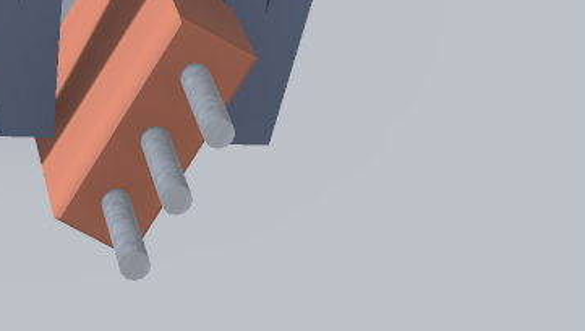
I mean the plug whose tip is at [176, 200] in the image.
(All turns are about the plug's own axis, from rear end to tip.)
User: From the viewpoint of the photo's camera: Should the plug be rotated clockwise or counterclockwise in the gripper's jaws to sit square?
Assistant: Counterclockwise
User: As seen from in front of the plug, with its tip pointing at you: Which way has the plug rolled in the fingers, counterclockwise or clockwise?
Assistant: Clockwise
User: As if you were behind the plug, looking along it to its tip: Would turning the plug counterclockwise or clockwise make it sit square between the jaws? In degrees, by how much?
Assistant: 27° clockwise
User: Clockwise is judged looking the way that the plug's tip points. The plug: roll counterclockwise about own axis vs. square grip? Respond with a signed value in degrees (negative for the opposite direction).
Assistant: 27
